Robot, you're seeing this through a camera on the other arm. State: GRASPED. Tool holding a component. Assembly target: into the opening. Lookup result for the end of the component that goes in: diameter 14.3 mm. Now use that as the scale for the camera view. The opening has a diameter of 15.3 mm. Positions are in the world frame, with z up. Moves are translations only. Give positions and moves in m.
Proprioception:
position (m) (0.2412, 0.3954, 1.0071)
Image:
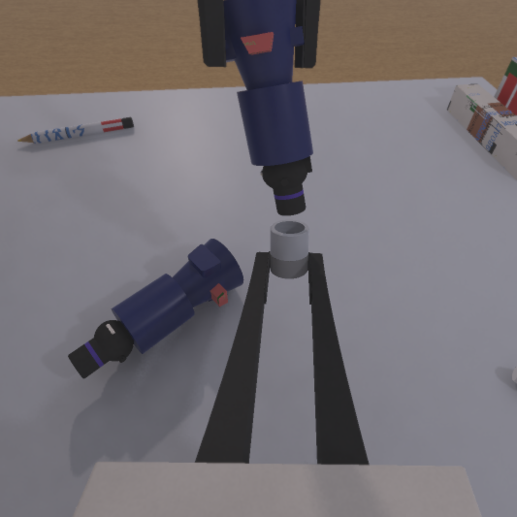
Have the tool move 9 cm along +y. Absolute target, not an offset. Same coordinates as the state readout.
(0.2412, 0.4854, 1.0071)
